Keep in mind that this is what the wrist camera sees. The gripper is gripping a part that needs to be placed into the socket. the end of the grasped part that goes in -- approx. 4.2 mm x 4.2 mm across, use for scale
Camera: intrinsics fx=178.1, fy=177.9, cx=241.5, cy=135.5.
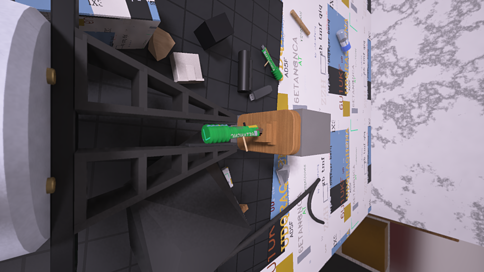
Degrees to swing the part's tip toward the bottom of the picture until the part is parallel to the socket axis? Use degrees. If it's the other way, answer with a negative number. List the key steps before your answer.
Tip at (261, 130)
30 mm back along its center line: (231, 132)
If it were straight, that would be at (230, 129)
The difference has a component of 3.2 px toward the bottom of the picture
At about 1.49 px/mm, that's 3.2 / 1.49 = 2.1 mm
Its back end leans asin(2.1 / 30) = 4° that way, so its tip points toward the top of the picture
So: 4
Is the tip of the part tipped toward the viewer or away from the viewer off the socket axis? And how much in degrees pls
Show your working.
If it were straight, the part would be seen about 44° from end-on
It's seen about 41° from end-on
Its back end leans 44 - 41 = 3° toward the viewer, so its tip points away from the viewer
So: 3 degrees away
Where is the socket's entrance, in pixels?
(259, 132)
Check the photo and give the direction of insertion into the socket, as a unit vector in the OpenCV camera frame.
[0.76, 0.00, 0.64]
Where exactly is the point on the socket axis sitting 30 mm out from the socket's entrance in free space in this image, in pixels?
(229, 132)
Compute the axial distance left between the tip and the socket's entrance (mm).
1.9
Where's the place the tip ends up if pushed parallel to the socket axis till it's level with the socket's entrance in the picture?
(262, 130)
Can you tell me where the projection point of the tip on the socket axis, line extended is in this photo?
(257, 132)
